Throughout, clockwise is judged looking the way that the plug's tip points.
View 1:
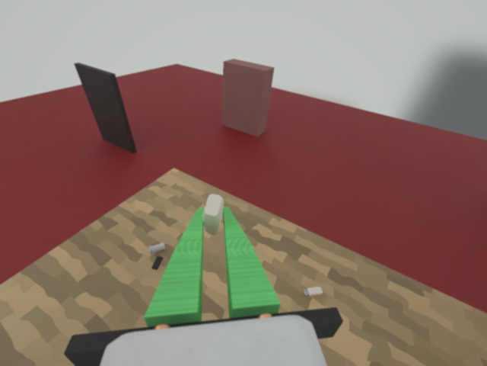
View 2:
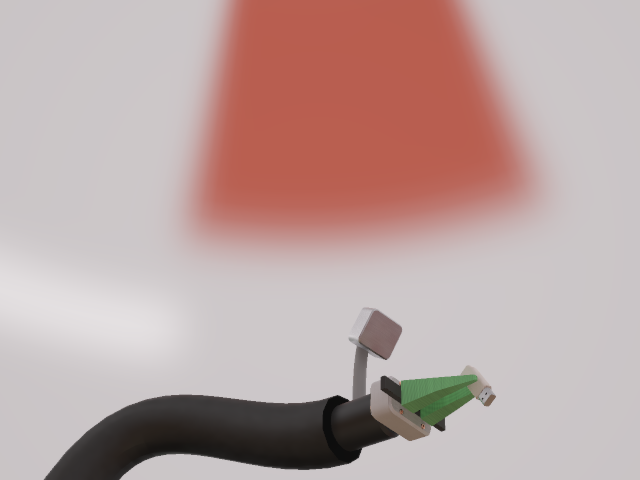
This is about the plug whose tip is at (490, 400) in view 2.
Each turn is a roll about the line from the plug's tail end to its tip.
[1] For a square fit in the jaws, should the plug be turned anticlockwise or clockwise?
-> anticlockwise
